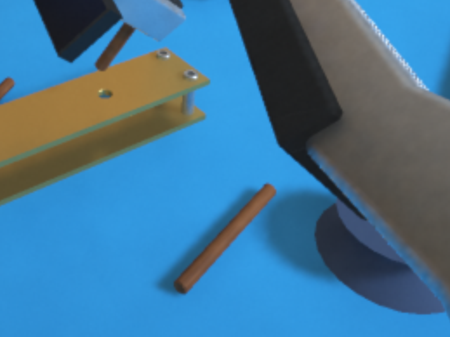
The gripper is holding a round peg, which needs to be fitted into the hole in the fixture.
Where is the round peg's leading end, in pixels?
(99, 67)

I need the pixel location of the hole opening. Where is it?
(104, 93)

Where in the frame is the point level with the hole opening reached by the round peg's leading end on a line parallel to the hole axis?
(99, 97)

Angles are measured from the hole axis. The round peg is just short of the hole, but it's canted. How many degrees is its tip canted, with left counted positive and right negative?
+30°

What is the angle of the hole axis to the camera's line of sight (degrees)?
54°

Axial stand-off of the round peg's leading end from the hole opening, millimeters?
14 mm

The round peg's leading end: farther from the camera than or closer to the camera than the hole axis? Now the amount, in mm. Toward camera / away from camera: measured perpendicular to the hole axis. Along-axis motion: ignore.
Closer, 2 mm
